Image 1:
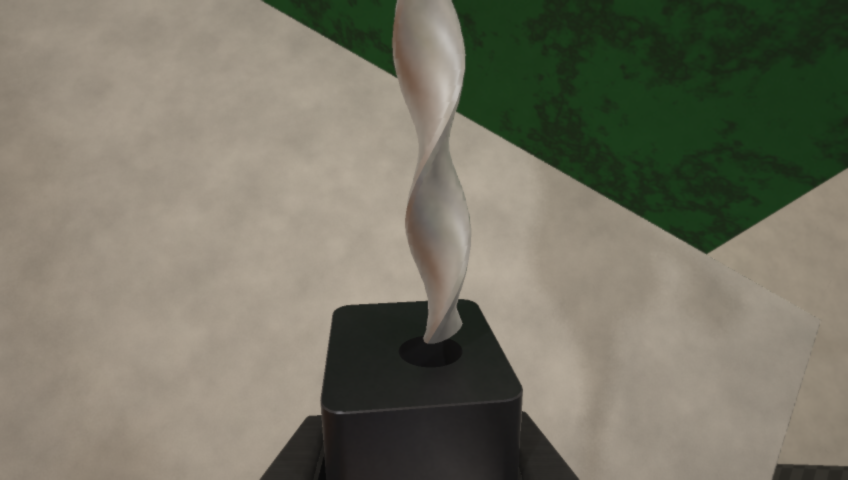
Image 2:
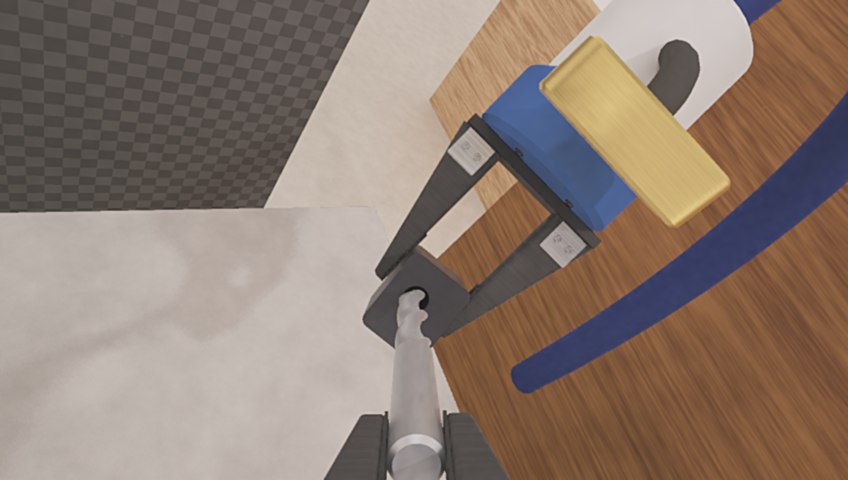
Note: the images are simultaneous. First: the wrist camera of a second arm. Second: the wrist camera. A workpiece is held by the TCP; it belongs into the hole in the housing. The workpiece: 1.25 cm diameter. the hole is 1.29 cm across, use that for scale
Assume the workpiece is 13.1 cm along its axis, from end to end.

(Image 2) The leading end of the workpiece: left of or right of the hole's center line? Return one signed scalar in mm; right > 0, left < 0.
-1.8

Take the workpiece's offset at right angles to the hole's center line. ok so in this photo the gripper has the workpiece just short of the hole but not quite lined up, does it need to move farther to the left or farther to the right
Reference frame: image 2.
farther to the right

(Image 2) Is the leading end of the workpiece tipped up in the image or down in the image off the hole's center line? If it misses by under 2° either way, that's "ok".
Up

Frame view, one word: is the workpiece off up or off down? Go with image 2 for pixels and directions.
up

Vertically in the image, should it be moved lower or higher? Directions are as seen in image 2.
Lower

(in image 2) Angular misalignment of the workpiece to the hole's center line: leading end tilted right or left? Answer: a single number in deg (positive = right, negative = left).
-1
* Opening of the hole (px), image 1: (430, 350)
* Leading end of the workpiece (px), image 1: (443, 330)
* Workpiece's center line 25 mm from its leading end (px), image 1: (437, 207)
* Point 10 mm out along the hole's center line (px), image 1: (430, 304)
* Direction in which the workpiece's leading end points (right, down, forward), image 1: [0.06, 0.97, 0.25]
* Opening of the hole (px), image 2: (415, 299)
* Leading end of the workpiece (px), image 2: (411, 297)
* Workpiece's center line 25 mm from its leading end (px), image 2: (412, 313)
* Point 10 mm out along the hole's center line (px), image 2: (415, 303)
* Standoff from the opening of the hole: 4.4 mm
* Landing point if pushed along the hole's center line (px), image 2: (411, 295)
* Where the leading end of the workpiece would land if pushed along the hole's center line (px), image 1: (443, 350)
